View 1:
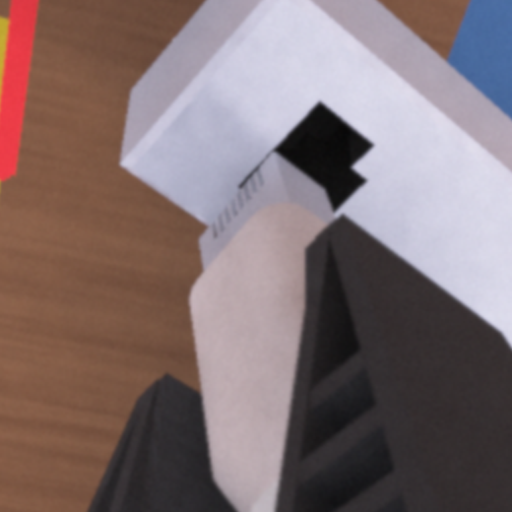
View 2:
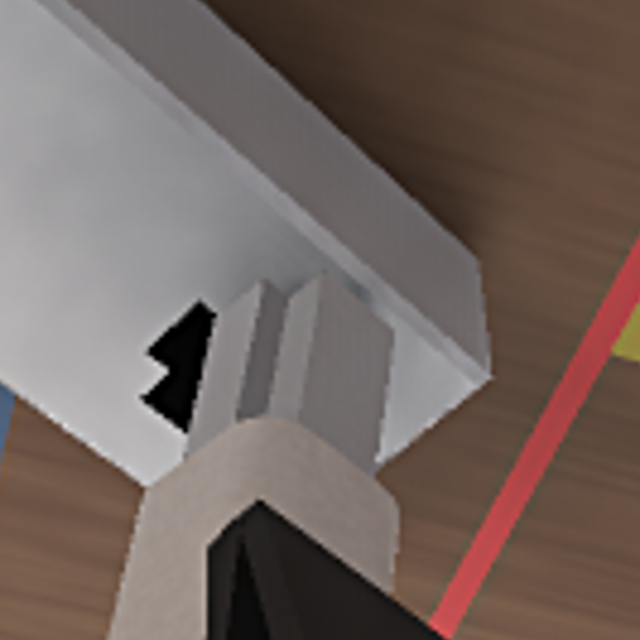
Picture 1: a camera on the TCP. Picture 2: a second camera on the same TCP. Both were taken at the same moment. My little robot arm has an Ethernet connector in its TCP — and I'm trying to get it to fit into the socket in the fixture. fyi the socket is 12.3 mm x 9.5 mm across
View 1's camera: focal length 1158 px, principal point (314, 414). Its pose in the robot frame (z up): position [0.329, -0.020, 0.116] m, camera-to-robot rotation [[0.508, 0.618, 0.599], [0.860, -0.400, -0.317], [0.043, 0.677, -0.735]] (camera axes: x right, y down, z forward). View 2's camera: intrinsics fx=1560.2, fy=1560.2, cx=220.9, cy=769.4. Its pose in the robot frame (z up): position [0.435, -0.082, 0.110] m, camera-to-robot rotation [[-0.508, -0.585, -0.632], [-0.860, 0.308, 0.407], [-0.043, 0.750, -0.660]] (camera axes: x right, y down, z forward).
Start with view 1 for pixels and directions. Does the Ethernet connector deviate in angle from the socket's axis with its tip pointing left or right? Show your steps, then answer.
Tip at (260, 213)
20 mm back along its center line: (288, 313)
If it were straight, that would be at (263, 340)
The difference has a component of 26.4 px right
At about 11.68 px/mm, that's 26.4 / 11.68 = 2.3 mm
Its rear end leans asin(2.3 / 20) = 7° that way, so its tip points left
Final answer: Left
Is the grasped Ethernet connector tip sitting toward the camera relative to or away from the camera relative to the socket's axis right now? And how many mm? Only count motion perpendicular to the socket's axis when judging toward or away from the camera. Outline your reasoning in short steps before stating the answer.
View 1: tip at (260, 213), socket at (305, 166)
View 2: tip at (300, 345), socket at (234, 376)
Let g be the gap along the axis, d the offset away from view 1's camera, and s the offset to the right in view 1
s ≈ -4.6 mm
In view 1 it looks 4.3 mm out along the axis: 0.51 g + 0.86 d + 0.03 s = 4.3
In view 2 it looks -2.3 mm out along the axis: 0.57 g - 0.82 d + 0.06 s = -2.3
Solving: g = 2.1 mm, d = 3.9 mm
Final answer: Away, 3.9 mm
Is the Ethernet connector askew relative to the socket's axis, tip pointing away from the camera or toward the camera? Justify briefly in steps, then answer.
If it were straight, the Ethernet connector would be seen about 33° from end-on
It's seen about 26° from end-on
Its rear end leans 33 - 26 = 7° toward the camera, so its tip points away from the camera
Final answer: Away
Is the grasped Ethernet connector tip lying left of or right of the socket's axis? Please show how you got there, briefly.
Tip at (260, 213), socket at (305, 166)
Gap along the axis ≈ 2.0 mm
Pushed straight in, it lands at (260, 202)
Its miss has a component of 46.3 px left
Scale that way ≈ 10.08 px/mm
Offset = 46.3 / 10.08 = 4.6 mm
Final answer: Left
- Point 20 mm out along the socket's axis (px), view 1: (314, 287)
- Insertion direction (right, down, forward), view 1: [-0.04, -0.68, 0.73]
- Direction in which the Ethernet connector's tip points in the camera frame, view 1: [-0.15, -0.56, 0.81]
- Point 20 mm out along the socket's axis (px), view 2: (222, 564)
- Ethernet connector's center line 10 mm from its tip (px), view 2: (280, 450)
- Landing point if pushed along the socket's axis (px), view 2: (300, 328)
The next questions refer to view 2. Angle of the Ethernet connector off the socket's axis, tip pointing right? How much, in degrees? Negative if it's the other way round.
6
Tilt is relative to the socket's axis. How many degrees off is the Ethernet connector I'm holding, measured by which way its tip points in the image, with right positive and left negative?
6°
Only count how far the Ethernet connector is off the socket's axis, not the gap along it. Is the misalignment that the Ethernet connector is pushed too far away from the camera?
No
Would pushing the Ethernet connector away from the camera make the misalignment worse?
No
